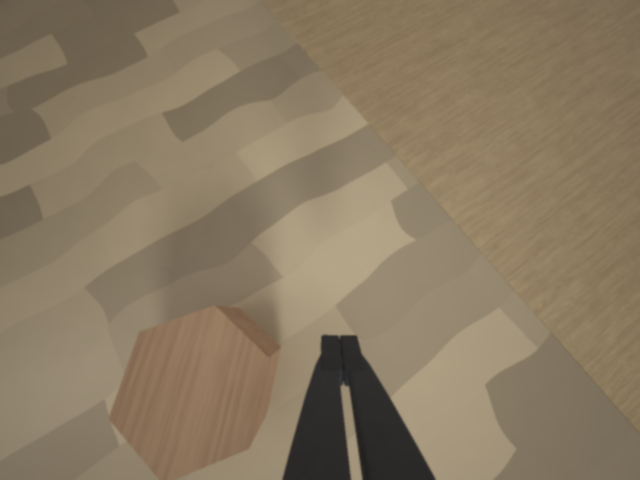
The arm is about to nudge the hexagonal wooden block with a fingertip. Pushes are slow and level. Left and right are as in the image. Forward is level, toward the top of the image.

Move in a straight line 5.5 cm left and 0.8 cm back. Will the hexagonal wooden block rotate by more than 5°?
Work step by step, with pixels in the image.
The push goes from [339, 341] to [218, 360].
In the image, it goes mostly left.
The center of mass is at [209, 376]. Projected to the push's height, it's at [196, 384].
The push's line passes above the center of mass.
Pushing left, above the center of mass, turns it counterclockwise.
Answer: Yes.

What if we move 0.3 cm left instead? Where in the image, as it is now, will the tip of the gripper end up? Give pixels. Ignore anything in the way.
[333, 341]

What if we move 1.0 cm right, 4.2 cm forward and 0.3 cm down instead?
[356, 255]

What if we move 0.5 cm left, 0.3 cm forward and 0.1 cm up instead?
[327, 335]

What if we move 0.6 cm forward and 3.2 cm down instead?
[334, 325]

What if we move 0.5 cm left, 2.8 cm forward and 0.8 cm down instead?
[327, 282]
